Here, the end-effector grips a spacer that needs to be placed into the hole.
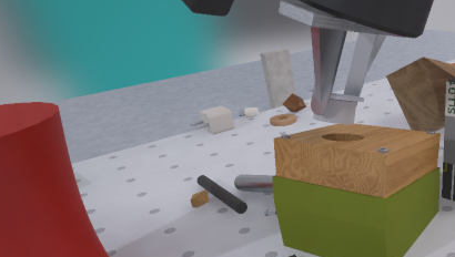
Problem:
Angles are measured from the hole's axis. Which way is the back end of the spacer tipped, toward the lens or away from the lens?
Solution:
Away from the lens

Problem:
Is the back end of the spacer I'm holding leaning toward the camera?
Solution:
No.

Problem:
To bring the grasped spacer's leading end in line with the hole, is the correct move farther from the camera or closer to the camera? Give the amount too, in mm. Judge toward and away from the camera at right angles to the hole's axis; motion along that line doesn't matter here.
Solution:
Unclear from this view: somewhere between 12.0 mm closer and 5.0 mm farther. I'd look again from closer, or from another side.

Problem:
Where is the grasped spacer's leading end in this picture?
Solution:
(333, 121)

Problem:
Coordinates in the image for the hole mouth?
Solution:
(343, 137)

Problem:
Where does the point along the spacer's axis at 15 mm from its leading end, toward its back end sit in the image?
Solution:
(335, 97)

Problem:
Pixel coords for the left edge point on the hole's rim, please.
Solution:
(321, 136)

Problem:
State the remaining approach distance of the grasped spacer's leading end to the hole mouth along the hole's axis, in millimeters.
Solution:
9.7 mm

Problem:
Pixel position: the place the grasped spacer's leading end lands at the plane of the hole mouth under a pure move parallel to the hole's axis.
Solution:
(333, 135)

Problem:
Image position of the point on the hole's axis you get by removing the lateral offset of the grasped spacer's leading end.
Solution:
(343, 122)
